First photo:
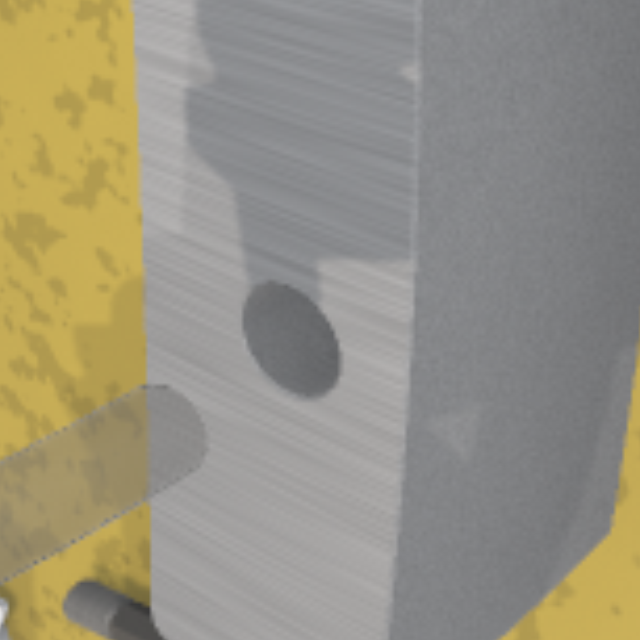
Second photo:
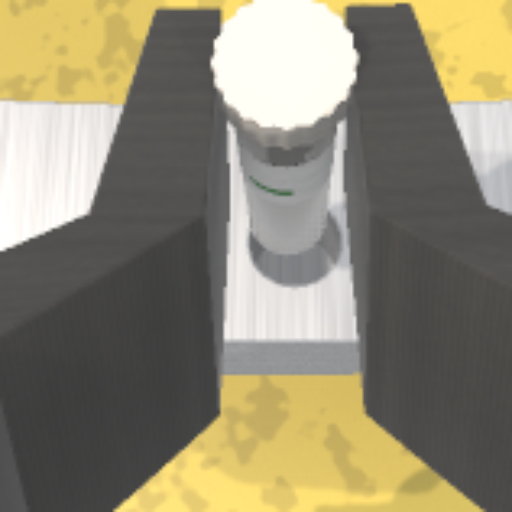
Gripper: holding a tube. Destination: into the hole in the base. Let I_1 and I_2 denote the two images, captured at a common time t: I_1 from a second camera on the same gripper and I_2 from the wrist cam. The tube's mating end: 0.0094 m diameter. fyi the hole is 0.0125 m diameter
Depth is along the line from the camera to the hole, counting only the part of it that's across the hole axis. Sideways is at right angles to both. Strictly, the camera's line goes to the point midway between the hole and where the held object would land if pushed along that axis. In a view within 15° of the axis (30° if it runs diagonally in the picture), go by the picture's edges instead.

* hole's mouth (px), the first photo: (287, 342)
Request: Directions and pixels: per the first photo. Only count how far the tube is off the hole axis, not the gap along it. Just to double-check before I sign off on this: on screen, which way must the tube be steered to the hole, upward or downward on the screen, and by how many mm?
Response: Upward, 1.1 mm
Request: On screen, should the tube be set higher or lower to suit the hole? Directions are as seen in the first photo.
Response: higher
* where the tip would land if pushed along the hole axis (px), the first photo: (292, 352)
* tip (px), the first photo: (173, 425)
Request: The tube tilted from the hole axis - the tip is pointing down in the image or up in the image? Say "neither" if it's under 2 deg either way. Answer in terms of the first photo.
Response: neither
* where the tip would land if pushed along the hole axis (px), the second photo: (288, 245)
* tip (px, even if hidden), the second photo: (287, 220)
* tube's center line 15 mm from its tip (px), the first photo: (41, 500)
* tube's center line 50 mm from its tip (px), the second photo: (285, 87)
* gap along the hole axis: 15.5 mm
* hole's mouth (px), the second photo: (295, 241)
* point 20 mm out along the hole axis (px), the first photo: (130, 435)
